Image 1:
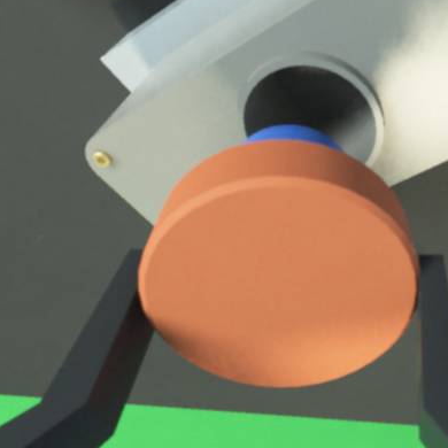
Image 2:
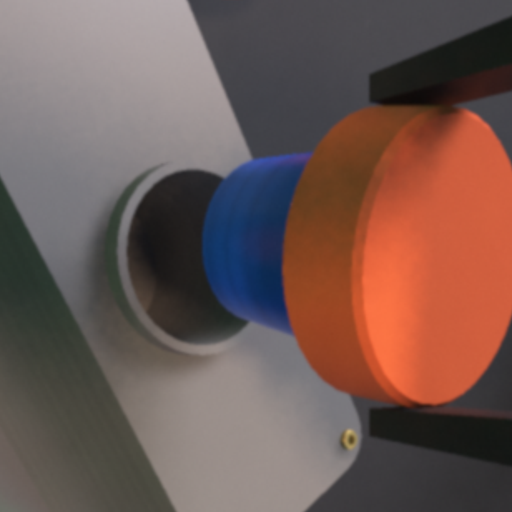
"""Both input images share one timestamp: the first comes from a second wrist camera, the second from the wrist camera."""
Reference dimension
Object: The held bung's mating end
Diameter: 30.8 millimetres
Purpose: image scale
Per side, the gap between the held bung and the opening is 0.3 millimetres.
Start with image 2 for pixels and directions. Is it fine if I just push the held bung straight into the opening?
No. Swing the held bung's tail end 9 deg up in the image and 4 deg closer to the camera, pivoting on its leading end. Shift the held bung 2 mm down in the image and 2 mm farther from the camera. Then slide it straight in.
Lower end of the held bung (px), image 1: (292, 183)
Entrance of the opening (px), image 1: (310, 129)
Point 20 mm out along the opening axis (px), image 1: (297, 177)
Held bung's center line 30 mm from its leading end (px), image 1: (287, 272)
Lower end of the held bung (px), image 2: (263, 240)
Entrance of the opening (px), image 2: (202, 257)
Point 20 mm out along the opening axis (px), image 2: (278, 250)
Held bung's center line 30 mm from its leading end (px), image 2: (411, 257)
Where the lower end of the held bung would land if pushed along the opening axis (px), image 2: (191, 248)
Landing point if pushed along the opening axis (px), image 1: (305, 138)

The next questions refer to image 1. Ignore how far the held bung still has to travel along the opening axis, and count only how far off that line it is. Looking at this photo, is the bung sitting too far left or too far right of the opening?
It's sitting too far left.

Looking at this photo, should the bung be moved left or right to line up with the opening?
It should be moved right.

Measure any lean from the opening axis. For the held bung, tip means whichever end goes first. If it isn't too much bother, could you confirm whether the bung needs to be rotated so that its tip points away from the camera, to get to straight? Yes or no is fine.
No
